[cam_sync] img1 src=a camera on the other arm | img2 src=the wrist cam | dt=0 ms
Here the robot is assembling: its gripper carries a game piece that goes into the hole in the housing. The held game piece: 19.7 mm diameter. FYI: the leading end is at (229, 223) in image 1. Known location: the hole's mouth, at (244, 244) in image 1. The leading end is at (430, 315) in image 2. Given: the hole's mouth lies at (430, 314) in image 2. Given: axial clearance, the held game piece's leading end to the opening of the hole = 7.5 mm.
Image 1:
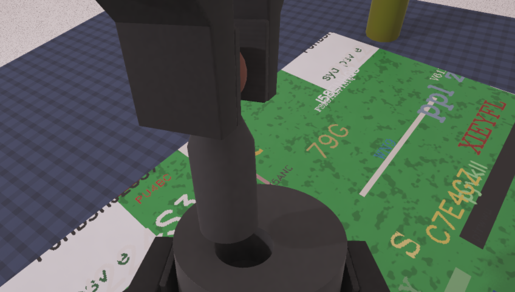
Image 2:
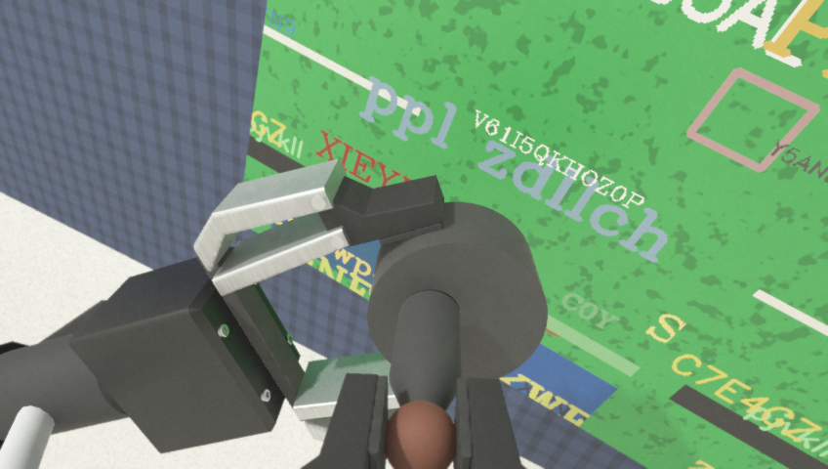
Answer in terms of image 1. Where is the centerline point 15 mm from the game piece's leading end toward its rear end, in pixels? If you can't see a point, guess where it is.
(225, 186)

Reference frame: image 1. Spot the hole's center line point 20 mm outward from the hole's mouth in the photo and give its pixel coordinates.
(243, 195)

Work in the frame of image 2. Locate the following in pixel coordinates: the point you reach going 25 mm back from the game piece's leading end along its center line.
(426, 367)

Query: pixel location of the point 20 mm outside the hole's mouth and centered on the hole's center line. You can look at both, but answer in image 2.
(429, 354)

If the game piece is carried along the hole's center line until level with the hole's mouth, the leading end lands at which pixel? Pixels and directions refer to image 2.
(430, 301)

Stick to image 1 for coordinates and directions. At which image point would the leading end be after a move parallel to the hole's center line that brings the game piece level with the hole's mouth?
(230, 241)

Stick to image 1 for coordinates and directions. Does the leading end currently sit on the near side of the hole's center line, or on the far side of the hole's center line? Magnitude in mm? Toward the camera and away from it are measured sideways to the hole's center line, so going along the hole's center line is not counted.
2 mm to the far side

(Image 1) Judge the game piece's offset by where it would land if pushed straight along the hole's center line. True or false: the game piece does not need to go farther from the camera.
True

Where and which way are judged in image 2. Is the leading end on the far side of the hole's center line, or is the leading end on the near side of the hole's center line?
near side
